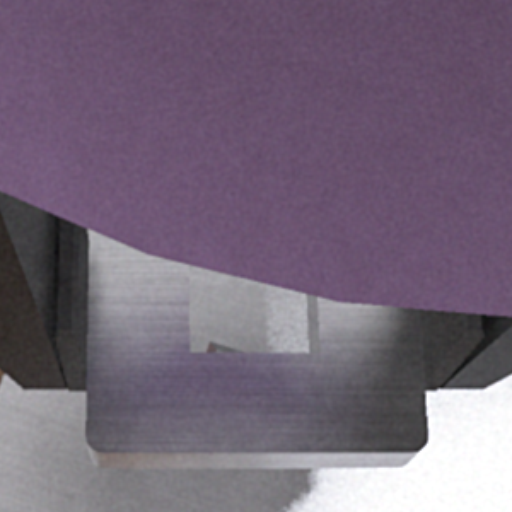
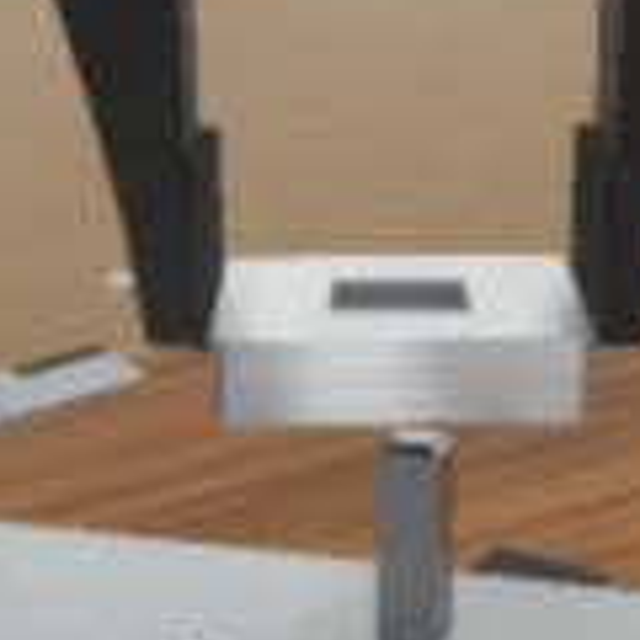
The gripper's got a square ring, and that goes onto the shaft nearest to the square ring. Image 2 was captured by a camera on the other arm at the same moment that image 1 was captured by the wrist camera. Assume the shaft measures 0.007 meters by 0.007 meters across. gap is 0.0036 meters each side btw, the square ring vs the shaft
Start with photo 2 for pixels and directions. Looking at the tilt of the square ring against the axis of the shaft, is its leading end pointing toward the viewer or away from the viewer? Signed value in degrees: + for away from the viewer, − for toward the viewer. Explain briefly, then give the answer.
If it were straight, the square ring would be seen about 75° from end-on
It's seen about 75° from end-on
Its tail end leans 75 - 75 = 0°
So: 0

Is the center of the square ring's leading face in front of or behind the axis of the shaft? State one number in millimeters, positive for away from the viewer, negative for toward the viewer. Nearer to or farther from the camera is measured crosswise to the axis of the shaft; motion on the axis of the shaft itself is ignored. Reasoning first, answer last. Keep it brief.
Photo 2: leading end at (398, 375), shaft at (415, 435)
Photo 1: leading end at (247, 317), shaft at (228, 371)
Let g be the gap along the axis, d the offset away from photo 2's camera, and s the offset to the right in photo 2
s ≈ -1.8 mm
In photo 2 it looks 6.3 mm out along the axis: 0.96 g + 0.29 d = 6.3
In photo 1 it looks 6.8 mm out along the axis: 0.3 g - 0.94 d - 0.18 s = 6.8
Solving: g = 7.9 mm, d = -4.4 mm
So: -4.4

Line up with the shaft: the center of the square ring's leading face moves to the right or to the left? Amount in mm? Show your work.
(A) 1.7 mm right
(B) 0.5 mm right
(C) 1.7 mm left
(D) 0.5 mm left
Leading end at (398, 375), shaft at (415, 435)
Gap along the axis ≈ 7.9 mm
Pushed straight on, it lands at (398, 448)
Its miss has a component of 16.4 px to the left
Scale that way ≈ 9.39 px/mm
Offset = 16.4 / 9.39 = 1.7 mm
So: A

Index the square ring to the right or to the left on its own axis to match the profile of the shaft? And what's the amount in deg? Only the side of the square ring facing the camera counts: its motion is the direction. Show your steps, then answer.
Across its leading end, its midline runs from (222, 376) to (575, 374)
Matched to the shaft, that would run from (234, 361) to (571, 389)
So it's rolled about 19° to the right
So: Left, 19°

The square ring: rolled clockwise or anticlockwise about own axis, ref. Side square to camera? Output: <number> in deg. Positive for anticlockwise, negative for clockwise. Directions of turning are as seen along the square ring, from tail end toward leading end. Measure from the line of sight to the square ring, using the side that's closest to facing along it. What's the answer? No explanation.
1
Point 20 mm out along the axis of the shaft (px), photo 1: (240, 317)
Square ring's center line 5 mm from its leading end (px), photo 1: (250, 302)
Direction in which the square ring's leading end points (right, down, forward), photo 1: [0.00, 0.30, 0.95]
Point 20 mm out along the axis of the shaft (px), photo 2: (416, 249)
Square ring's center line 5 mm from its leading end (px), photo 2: (398, 327)
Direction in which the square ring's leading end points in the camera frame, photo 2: [0.00, 0.92, 0.40]
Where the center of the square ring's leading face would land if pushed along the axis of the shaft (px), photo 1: (242, 338)

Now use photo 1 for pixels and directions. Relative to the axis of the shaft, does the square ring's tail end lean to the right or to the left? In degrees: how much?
0°

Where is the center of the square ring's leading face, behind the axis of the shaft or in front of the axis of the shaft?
Behind

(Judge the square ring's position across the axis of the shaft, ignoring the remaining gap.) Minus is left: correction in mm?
-0.8 mm

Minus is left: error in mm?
0.8 mm
